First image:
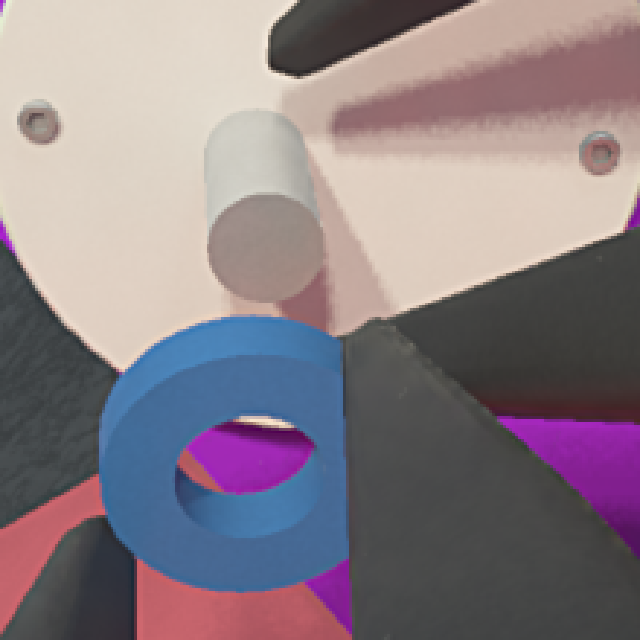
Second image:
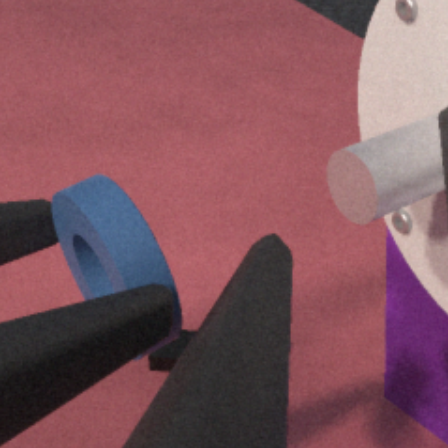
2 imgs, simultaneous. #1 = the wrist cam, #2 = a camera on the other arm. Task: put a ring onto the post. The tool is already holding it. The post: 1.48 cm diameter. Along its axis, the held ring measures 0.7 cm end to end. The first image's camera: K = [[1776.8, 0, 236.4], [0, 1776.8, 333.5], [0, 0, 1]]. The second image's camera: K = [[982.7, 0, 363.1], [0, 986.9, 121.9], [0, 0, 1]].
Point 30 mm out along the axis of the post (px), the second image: (217, 241)
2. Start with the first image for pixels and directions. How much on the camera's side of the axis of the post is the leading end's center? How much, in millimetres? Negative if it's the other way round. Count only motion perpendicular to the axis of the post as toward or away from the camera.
-3
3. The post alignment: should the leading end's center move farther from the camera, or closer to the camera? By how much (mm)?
3 mm closer
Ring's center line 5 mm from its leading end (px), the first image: (247, 464)
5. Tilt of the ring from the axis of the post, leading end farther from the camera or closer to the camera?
Closer
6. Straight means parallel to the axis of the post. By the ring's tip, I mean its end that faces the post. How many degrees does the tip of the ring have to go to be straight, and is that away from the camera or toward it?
8°, away from the camera
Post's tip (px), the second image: (351, 187)
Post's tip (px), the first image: (266, 248)
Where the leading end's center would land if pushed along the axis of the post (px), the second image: (332, 178)
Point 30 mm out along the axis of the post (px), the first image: (278, 351)
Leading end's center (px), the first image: (244, 435)
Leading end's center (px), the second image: (135, 256)
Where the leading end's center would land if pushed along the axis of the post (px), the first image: (232, 275)
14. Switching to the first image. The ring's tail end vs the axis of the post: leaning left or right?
Right
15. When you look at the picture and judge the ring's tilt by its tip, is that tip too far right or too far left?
The tip is too far left.
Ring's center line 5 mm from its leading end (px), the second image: (108, 270)
